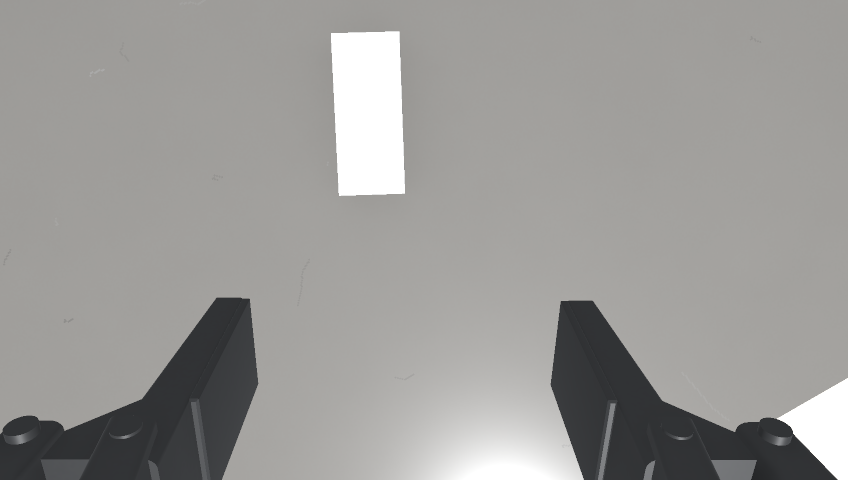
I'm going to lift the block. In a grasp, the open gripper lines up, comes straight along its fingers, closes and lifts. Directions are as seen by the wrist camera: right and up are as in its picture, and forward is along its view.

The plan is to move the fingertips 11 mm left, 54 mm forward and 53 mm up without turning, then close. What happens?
It's held firmly, and lifts cleanly.
